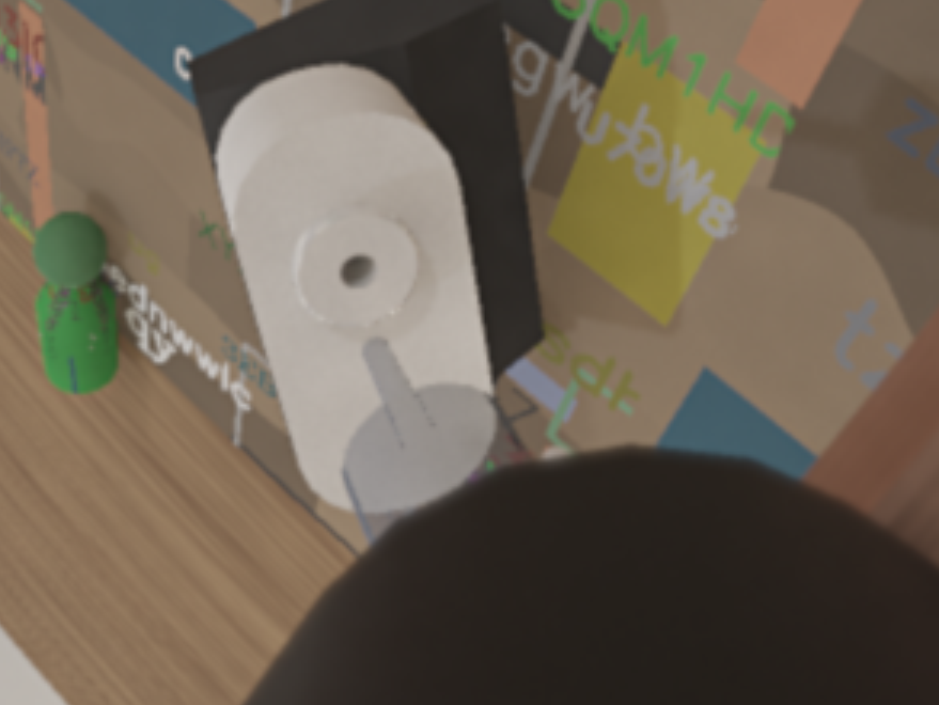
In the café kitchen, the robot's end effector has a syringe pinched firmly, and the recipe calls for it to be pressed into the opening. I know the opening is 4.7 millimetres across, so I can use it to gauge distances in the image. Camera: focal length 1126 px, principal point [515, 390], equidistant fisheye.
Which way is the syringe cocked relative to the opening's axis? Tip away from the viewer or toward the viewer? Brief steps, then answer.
Tip at [374, 348]
20 mm back along its center line: [429, 458]
If it were straight, that would be at [419, 446]
The difference has a component of 16.4 px away from the viewer
At about 7.61 px/mm, that's 16.4 / 7.61 = 2.2 mm
Its rear end leans asin(2.2 / 20) = 6° that way, so its tip points toward the viewer
=> Toward

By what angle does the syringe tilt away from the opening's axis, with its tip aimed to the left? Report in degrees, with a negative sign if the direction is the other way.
1

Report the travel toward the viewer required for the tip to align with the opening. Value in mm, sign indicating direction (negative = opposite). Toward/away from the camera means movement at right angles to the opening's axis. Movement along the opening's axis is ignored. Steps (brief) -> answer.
Tip at [374, 348], opening at [358, 271]
Gap along the axis ≈ 10.0 mm
Pushed straight in, it lands at [356, 307]
Its miss has a component of 31.7 px away from the viewer
Scale that way ≈ 7.07 px/mm
Offset = 31.7 / 7.07 = 4.5 mm
=> 4.5

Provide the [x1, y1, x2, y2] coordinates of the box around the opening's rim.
[339, 254, 377, 289]

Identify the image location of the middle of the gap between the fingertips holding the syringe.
[485, 566]

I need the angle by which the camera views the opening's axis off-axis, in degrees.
29 degrees

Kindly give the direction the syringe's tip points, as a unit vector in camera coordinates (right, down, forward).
[-0.37, -0.60, 0.71]

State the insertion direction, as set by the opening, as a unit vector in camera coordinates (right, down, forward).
[-0.33, -0.53, 0.78]

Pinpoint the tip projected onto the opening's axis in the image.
[377, 310]

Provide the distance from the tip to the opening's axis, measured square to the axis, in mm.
4.9 mm
